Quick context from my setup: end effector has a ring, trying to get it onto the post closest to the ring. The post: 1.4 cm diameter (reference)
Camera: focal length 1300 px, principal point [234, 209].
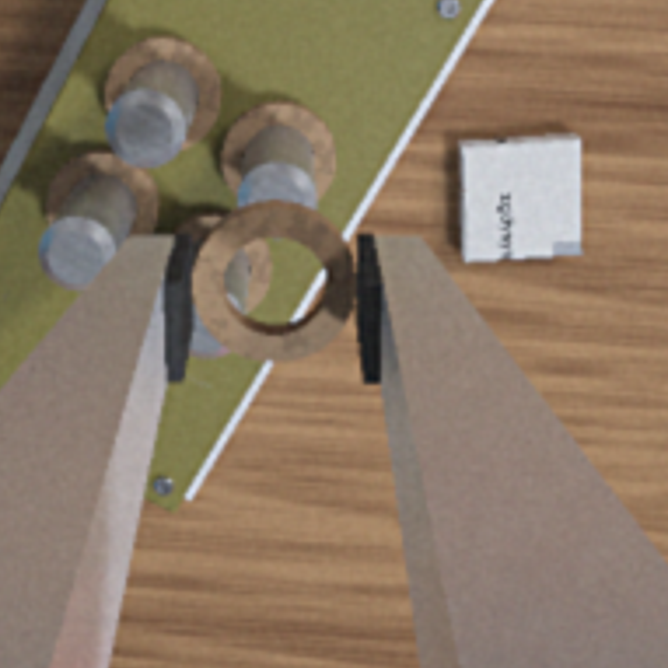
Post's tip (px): [277, 203]
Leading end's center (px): [274, 276]
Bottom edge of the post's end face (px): [276, 231]
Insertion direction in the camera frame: [0.04, -0.27, 0.96]
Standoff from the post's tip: 44.2 mm
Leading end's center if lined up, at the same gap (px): [273, 285]
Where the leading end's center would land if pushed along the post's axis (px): [278, 196]

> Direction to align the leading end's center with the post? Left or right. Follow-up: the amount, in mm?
Left, 0.2 mm

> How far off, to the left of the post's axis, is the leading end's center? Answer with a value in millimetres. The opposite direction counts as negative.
-0.2

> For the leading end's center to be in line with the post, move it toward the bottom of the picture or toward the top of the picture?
Down

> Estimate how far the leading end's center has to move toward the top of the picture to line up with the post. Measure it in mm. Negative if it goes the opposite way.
-1.4

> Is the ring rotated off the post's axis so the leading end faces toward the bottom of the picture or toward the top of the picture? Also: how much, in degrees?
Up, 2 degrees
